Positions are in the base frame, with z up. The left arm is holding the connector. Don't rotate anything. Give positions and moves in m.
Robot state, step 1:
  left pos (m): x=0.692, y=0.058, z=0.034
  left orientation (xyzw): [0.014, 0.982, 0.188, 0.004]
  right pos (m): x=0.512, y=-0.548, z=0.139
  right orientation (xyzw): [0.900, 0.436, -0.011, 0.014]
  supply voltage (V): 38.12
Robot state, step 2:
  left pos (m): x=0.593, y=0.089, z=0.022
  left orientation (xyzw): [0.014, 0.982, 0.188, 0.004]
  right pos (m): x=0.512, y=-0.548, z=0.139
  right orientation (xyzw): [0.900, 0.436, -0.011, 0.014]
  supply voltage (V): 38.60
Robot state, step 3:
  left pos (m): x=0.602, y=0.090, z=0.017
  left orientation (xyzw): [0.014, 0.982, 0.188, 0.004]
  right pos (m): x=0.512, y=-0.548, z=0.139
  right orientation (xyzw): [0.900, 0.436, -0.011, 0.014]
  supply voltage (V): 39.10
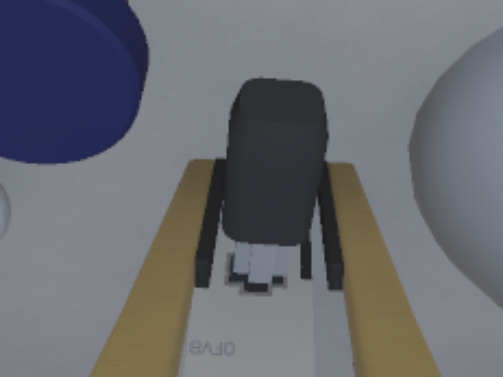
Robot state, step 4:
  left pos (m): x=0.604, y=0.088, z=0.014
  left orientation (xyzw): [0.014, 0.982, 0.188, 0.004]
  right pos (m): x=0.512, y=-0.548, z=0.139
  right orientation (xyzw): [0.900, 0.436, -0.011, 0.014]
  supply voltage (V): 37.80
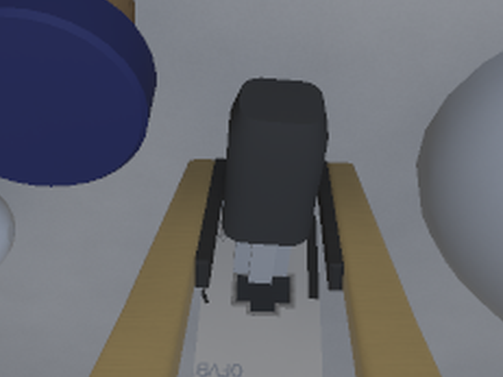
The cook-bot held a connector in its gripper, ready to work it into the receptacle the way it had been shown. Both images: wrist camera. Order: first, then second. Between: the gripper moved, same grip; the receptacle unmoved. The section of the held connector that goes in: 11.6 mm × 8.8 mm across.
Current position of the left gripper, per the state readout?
x=0.604, y=0.088, z=0.014

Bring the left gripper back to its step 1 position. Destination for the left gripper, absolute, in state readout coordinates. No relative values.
x=0.692, y=0.058, z=0.034
